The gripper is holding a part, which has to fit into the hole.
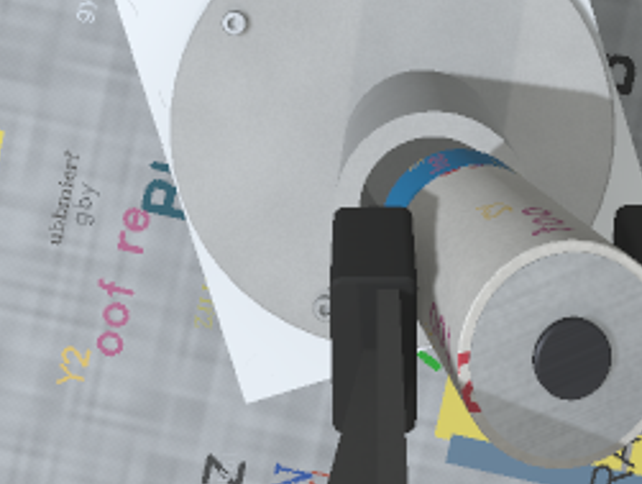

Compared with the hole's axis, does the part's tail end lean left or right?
right

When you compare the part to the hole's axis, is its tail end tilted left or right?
right

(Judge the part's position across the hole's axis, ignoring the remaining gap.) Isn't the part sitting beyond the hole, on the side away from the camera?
No

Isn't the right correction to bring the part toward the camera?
No
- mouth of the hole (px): (433, 210)
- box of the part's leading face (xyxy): [379, 148, 532, 306]
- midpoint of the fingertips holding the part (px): (509, 278)
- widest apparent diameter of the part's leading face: 160 px
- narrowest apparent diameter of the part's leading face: 150 px
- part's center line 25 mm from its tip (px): (503, 279)
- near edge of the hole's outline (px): (417, 138)
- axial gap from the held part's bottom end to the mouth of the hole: 0.0197 m
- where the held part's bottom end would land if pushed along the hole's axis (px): (448, 192)
